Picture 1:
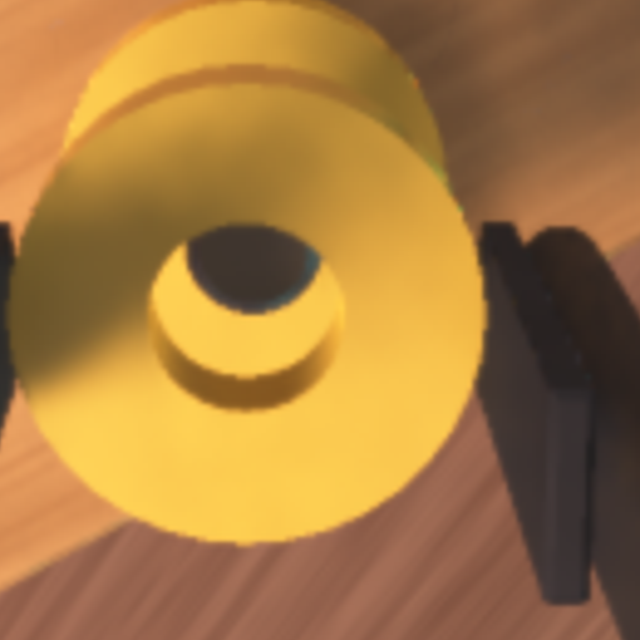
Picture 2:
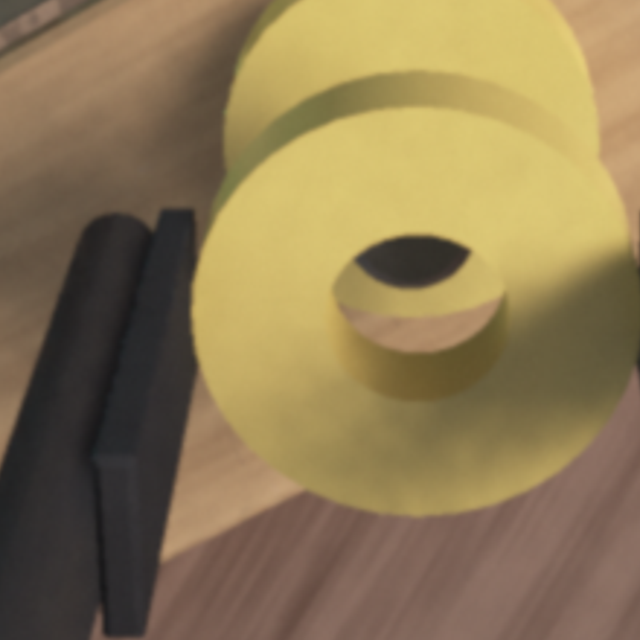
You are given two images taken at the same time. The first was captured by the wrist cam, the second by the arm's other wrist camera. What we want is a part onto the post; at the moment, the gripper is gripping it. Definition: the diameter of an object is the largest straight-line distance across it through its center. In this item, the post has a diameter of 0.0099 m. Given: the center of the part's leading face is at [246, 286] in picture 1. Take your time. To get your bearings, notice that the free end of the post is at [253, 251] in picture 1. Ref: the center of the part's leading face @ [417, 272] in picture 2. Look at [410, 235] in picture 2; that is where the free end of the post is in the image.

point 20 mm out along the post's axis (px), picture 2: [409, 356]
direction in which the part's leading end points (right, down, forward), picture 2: [0.00, -0.38, 0.93]
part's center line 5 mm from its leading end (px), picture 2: [417, 302]
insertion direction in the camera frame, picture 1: [0.00, -0.21, 0.98]
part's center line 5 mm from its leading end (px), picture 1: [246, 307]

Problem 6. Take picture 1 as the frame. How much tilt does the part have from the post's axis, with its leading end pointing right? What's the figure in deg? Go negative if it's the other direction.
-0.1

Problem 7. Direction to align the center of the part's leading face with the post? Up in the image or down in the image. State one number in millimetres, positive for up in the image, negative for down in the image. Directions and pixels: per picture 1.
0.4

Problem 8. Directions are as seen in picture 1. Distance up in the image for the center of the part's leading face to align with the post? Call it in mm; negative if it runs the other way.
0.4
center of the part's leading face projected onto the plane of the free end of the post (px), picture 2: [417, 229]
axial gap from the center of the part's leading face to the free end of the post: 7.6 mm
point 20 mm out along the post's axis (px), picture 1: [254, 333]
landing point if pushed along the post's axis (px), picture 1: [246, 257]
